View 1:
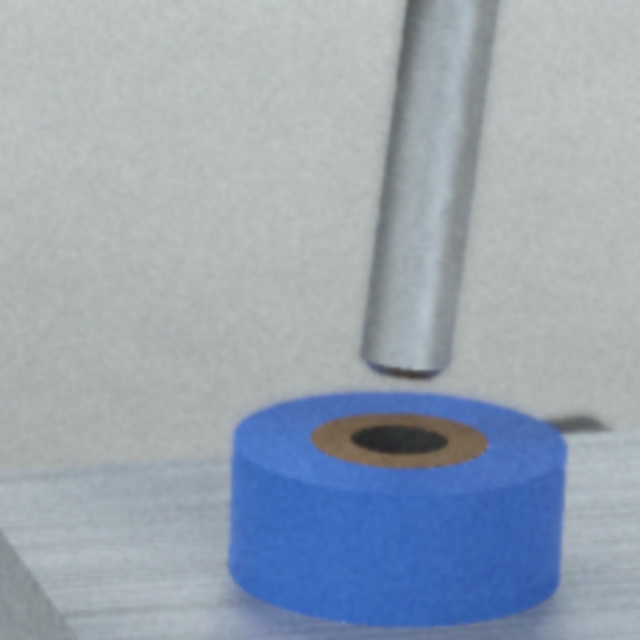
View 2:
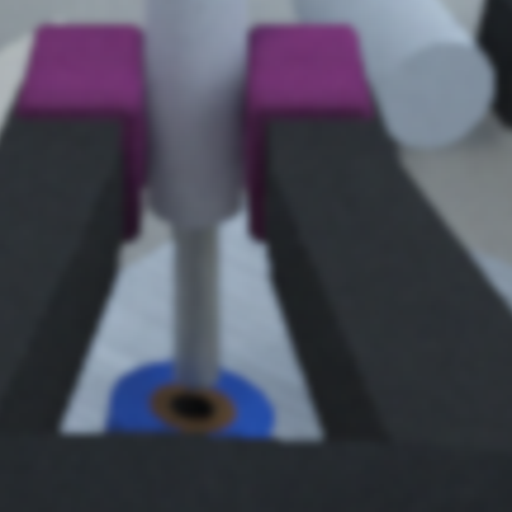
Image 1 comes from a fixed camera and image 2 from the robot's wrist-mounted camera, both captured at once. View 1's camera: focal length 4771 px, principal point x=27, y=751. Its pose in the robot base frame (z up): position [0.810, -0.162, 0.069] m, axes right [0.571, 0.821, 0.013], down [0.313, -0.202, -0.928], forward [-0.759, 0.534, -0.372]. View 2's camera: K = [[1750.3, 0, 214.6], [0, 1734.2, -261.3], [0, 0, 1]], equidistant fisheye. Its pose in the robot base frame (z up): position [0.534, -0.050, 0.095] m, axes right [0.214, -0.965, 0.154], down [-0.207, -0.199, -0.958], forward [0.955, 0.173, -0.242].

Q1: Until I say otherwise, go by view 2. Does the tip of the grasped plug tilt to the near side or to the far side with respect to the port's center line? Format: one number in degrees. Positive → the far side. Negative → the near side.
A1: 1

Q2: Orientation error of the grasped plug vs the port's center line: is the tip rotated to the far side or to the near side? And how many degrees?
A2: far side, 1 deg

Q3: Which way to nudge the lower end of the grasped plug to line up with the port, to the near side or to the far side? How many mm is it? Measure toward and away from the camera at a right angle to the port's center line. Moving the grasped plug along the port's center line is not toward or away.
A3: 0 mm

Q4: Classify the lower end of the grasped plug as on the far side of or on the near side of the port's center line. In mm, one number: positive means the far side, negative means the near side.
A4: 0

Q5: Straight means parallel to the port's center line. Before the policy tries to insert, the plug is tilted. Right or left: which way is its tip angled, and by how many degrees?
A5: Right, 9 degrees
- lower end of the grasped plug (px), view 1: x=402, y=374
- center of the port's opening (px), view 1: x=399, y=440
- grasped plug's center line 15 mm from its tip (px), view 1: x=449, y=26
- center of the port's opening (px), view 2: x=192, y=407
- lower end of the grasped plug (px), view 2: x=197, y=380
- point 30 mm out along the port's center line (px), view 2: x=249, y=108
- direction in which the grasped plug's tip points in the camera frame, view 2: [0.00, 0.97, 0.25]
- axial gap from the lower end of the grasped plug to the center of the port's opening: 3 mm
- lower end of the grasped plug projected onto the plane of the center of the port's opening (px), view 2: x=191, y=407
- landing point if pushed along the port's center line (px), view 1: x=399, y=440
